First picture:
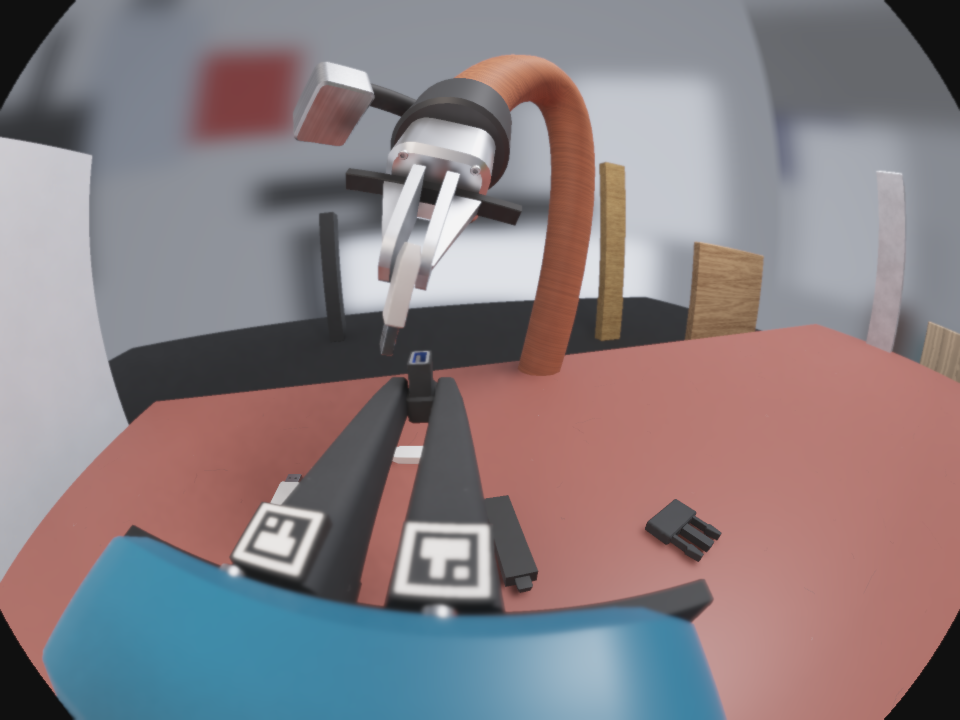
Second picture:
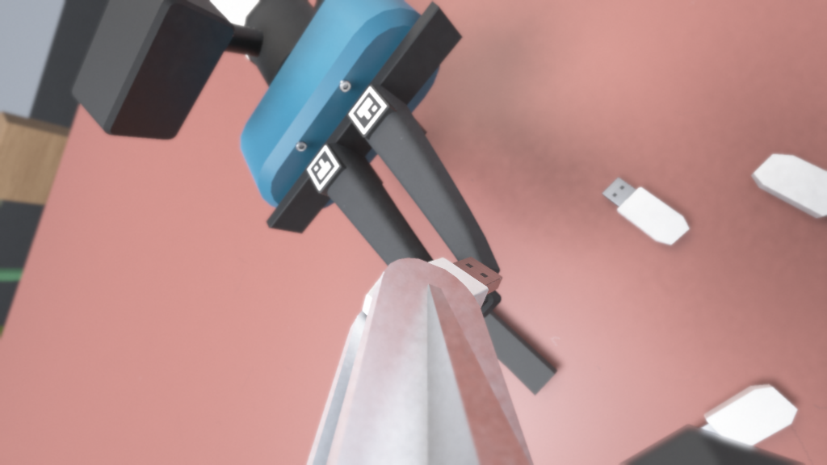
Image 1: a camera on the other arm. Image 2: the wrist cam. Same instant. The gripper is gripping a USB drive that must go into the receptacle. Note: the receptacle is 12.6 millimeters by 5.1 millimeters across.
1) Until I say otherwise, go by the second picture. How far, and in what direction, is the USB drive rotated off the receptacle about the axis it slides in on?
13.6 degrees counterclockwise
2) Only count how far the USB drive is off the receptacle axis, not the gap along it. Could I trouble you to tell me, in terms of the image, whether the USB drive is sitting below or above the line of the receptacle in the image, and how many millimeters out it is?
Above, 6 mm
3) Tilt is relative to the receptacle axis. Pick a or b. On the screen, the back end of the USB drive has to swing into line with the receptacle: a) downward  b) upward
b
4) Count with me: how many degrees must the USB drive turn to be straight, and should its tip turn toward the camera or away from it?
12.9 degrees, away from the camera.
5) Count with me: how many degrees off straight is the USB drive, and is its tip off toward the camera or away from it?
12.9 degrees, toward the camera.
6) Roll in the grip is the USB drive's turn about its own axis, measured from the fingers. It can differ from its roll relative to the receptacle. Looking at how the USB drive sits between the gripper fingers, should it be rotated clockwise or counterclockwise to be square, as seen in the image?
Clockwise
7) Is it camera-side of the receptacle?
Yes.
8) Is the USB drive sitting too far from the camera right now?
No
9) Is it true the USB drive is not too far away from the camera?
Yes
